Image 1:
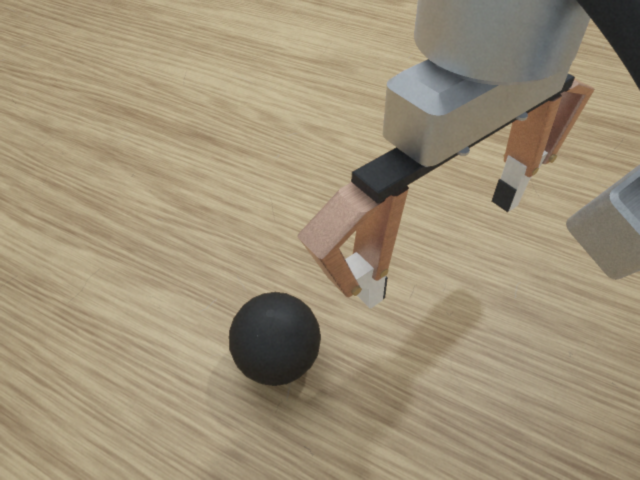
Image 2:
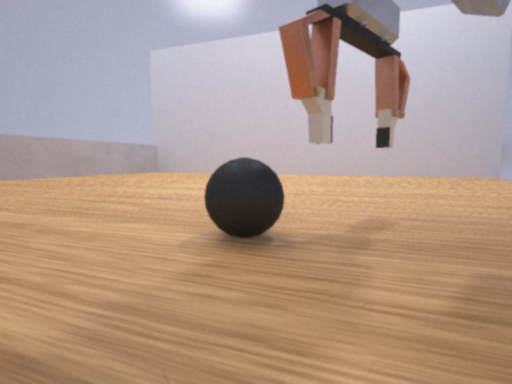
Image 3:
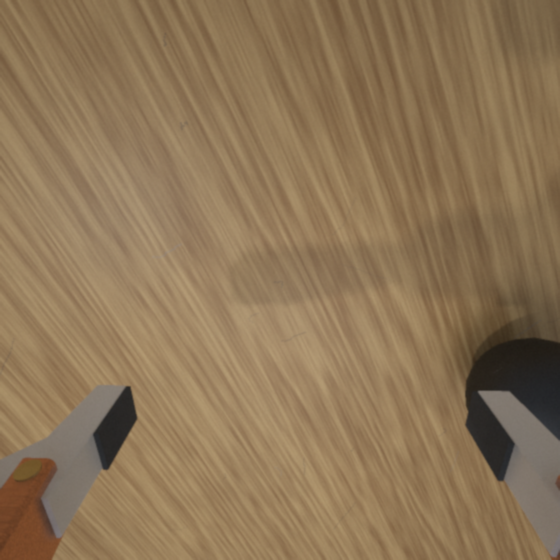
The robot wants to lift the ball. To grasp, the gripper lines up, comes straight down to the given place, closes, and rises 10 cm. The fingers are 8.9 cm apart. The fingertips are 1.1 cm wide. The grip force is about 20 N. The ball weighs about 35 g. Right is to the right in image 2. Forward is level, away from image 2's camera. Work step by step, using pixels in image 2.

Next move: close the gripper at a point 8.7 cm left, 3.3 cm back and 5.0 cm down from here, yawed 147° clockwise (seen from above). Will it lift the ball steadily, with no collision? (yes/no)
Open fingertips: (215, 236) and (253, 209)
Their height above the table: 0.8 cm
Way in: clear.
The fingers overlap it by 4.0 cm from their tips.
Width at the pads: 4.7 cm
Once gripped, the pads press on it about 10° from head-on.
Weight: about 35 g
Center of mass: (244, 197), 0.7 cm horizontally from the middle of where it's gripped
The pads can hold that.
Answer: yes
